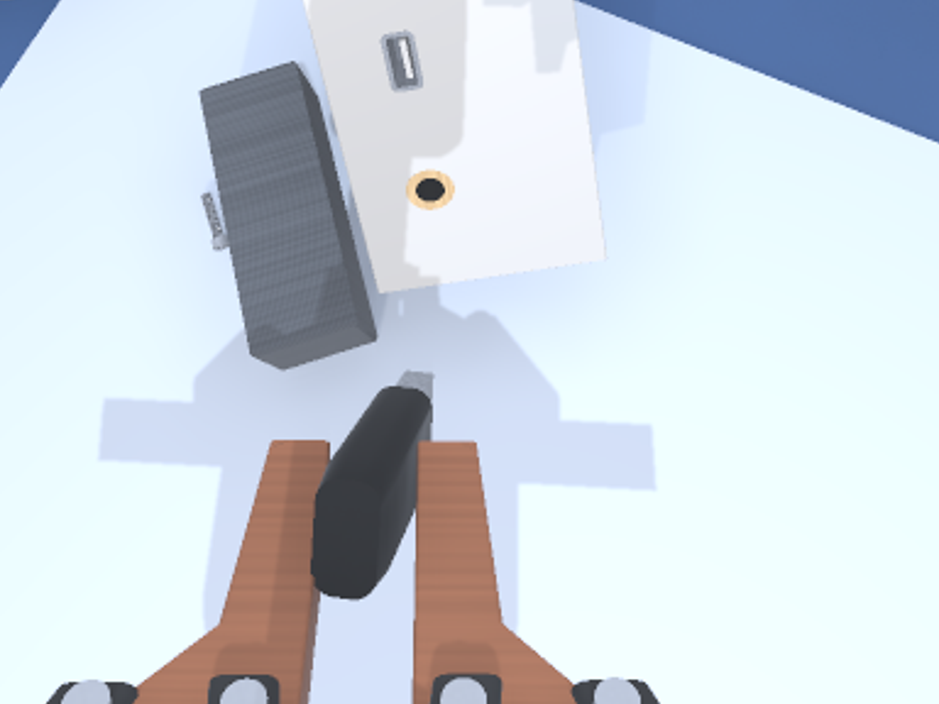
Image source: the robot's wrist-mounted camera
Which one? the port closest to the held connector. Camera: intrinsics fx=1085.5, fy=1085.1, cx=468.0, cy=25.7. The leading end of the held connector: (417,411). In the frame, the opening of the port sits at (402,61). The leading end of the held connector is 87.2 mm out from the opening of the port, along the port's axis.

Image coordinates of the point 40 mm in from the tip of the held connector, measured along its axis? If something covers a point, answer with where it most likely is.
(354,523)
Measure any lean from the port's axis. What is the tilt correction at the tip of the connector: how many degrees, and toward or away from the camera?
29° toward the camera
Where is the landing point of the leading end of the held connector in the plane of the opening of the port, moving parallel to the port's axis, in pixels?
(419,105)
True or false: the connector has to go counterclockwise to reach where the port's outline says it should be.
True.
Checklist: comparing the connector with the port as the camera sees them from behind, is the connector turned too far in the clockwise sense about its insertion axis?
Yes
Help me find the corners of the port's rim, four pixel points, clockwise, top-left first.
(385,38), (408,35), (418,84), (396,88)
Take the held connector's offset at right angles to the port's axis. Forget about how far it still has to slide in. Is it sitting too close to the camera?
No
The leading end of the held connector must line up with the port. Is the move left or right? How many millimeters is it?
left, 4 mm
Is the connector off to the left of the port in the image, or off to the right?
It's off to the right.
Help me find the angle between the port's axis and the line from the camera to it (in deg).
30 degrees
